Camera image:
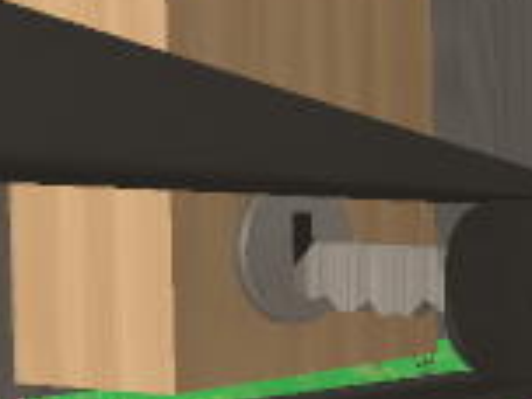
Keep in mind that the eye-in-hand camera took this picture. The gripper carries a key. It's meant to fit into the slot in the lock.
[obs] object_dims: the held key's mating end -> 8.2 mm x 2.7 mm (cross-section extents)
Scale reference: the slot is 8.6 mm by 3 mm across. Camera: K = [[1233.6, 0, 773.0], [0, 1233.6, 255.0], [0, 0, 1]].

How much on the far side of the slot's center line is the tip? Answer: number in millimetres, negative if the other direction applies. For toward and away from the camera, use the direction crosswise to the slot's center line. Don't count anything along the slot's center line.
0

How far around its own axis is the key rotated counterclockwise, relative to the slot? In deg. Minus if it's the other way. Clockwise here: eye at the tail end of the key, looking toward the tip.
-2

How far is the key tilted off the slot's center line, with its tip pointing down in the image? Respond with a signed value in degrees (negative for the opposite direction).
-1

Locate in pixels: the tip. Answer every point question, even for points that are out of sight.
[302, 277]

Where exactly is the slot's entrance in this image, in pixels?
[302, 249]

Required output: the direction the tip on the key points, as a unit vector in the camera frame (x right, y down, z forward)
[-0.92, -0.03, 0.40]

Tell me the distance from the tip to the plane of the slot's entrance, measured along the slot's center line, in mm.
0 mm

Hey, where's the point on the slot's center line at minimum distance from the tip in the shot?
[304, 249]

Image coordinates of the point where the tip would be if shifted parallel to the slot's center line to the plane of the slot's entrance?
[301, 277]

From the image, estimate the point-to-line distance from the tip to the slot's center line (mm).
3 mm
